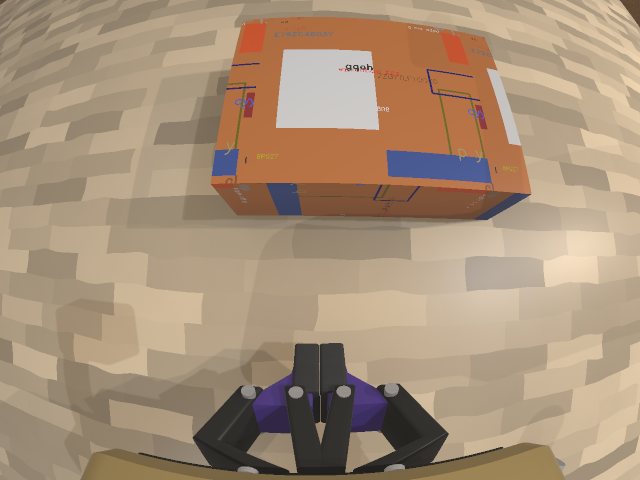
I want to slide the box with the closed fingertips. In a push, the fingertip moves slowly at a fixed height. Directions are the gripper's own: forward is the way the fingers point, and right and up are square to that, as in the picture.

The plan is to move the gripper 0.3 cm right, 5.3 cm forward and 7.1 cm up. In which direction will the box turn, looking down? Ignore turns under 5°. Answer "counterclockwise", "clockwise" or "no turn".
clockwise

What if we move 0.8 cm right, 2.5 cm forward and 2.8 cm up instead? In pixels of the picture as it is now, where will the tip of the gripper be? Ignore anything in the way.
(336, 267)

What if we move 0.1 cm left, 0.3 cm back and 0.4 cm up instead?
(316, 361)

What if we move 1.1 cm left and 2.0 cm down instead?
(294, 391)

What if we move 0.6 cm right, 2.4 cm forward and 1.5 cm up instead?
(332, 296)
